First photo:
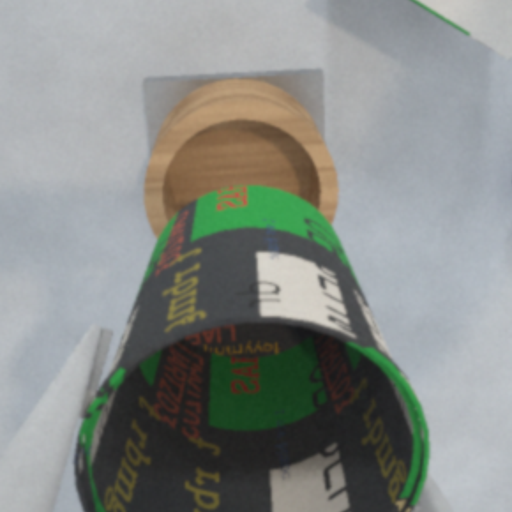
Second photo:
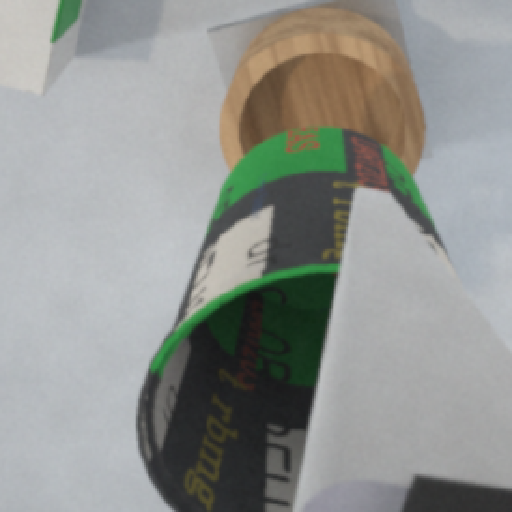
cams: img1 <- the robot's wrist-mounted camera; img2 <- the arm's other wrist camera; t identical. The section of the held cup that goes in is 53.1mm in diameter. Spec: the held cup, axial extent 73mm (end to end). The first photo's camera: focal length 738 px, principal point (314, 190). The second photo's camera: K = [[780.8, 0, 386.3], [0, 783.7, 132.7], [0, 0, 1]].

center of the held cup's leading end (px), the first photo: (249, 276)
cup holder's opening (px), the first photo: (242, 196)
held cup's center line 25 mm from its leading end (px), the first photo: (250, 325)
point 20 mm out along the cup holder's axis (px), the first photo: (244, 217)
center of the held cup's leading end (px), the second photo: (320, 223)
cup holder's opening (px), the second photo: (323, 133)
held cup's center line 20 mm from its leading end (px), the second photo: (322, 264)
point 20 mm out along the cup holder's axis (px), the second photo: (322, 157)
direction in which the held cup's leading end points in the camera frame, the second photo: [-0.10, -0.37, 0.93]
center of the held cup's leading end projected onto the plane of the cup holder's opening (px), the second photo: (323, 133)
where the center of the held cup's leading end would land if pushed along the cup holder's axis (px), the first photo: (242, 196)
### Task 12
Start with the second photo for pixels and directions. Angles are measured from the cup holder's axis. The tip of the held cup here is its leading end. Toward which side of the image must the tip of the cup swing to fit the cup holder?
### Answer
Right
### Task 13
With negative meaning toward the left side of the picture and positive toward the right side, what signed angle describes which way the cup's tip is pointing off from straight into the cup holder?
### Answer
-2°
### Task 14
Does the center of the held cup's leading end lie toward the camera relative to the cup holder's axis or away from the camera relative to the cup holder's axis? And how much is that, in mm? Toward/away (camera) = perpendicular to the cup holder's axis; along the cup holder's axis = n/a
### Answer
0 mm
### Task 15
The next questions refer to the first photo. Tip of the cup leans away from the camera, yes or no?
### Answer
No
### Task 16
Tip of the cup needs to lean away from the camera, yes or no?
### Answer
Yes
